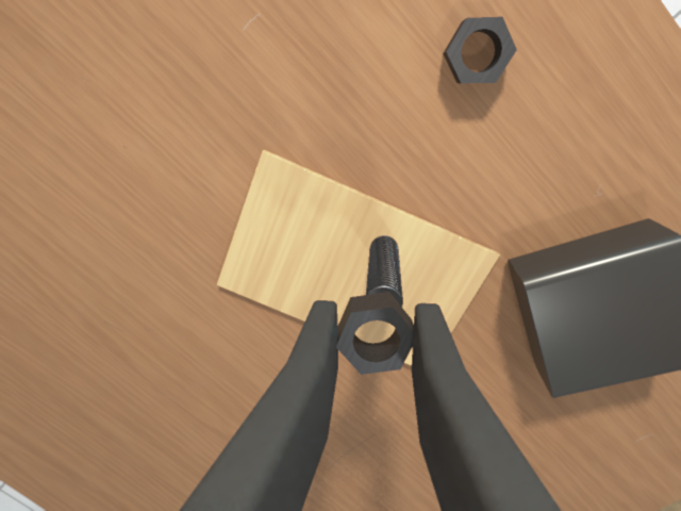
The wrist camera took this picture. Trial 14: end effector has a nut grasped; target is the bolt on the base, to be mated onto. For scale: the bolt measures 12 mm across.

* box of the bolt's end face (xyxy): [365, 286, 403, 319]
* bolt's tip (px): [384, 303]
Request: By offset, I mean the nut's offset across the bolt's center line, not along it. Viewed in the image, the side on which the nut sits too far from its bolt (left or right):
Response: Left
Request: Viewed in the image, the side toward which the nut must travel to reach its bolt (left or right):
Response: Right
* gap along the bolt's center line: 8.0 mm
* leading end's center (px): [373, 323]
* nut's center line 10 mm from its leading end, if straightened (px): [373, 343]
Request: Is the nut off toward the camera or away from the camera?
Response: away from the camera
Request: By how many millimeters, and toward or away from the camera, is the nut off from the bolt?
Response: 2.5 mm away from the camera.
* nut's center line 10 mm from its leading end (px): [376, 341]
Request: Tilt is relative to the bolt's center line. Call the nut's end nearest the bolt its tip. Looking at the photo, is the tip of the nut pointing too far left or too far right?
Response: It's pointing too far left.
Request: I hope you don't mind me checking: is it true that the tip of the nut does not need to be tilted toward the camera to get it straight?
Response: No
